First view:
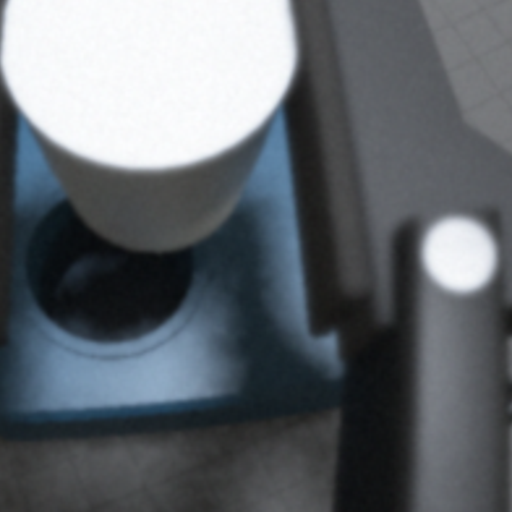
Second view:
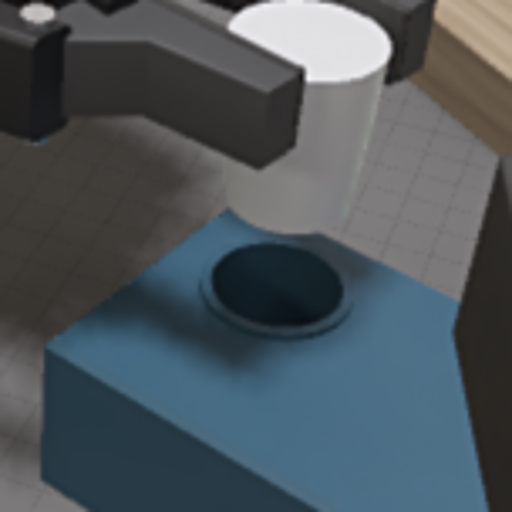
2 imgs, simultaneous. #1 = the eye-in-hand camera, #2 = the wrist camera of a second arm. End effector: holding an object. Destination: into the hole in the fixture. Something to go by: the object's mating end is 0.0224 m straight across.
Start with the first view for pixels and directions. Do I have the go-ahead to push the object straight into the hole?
No. Move the object 0.0068 m left and 0.0030 m towards the camera. Then push it straight in.
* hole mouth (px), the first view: (109, 262)
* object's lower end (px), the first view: (154, 166)
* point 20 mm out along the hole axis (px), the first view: (98, 210)
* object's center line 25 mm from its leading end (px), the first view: (148, 48)
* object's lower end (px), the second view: (287, 196)
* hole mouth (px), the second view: (277, 283)
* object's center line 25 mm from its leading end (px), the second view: (306, 57)
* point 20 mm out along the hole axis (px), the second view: (291, 187)
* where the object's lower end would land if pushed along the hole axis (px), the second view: (270, 311)
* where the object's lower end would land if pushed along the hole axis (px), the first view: (157, 235)
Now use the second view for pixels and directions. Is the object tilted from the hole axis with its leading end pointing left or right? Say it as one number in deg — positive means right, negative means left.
0
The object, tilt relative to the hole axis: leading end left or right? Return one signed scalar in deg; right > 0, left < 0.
0
